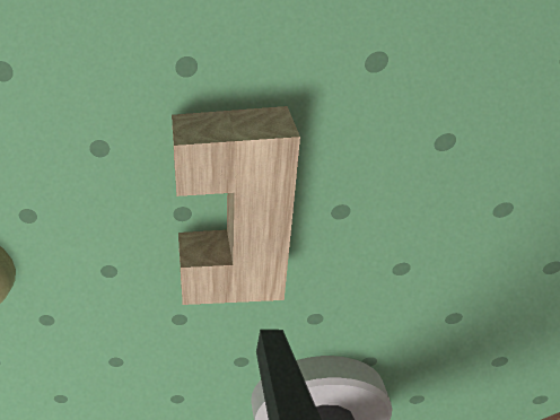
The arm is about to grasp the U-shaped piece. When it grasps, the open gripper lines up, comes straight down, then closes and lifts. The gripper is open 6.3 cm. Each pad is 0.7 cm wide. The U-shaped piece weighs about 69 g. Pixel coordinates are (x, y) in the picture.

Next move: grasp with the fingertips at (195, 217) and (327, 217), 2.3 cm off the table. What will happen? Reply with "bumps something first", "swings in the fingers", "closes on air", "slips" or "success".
success
